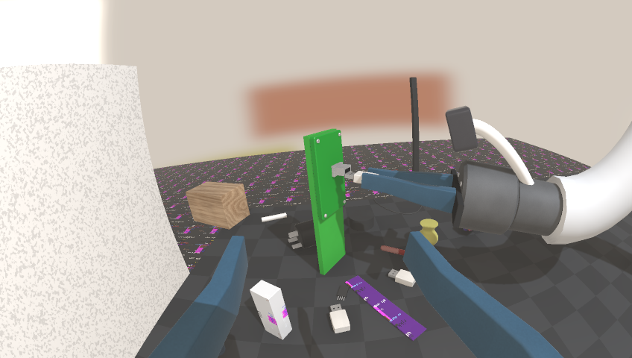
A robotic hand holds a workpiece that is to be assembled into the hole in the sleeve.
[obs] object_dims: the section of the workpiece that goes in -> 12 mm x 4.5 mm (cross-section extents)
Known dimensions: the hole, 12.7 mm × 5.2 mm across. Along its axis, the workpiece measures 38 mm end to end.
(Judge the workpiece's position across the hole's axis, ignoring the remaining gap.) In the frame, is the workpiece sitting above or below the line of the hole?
Below

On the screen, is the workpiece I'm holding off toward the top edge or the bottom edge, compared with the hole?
bottom
